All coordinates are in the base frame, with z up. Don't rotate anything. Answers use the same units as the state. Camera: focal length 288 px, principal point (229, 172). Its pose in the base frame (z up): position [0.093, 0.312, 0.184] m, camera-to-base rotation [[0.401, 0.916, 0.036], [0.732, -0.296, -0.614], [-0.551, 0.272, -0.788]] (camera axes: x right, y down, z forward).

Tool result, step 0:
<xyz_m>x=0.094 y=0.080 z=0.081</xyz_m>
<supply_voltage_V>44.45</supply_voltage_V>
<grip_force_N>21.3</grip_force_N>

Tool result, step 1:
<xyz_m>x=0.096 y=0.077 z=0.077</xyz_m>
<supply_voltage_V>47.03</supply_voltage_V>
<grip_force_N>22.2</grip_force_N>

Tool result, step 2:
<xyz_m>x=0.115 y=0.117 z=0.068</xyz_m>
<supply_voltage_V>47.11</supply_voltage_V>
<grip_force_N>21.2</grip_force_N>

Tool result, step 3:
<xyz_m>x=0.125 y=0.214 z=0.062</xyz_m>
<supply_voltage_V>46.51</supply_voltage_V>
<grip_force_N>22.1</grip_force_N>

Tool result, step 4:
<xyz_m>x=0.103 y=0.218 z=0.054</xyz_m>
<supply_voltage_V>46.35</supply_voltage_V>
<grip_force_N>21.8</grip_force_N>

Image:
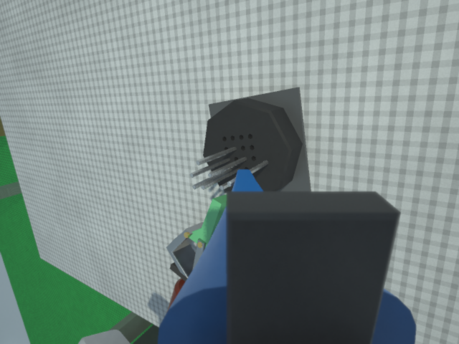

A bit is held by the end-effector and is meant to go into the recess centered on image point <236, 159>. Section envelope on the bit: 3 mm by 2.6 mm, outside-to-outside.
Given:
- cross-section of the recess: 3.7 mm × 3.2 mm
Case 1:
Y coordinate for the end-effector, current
0.218
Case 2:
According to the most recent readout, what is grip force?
21.8 N
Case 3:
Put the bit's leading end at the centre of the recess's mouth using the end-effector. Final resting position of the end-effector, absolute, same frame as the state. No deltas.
x=0.094 y=0.195 z=0.051
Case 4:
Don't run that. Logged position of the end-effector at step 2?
x=0.115 y=0.117 z=0.068
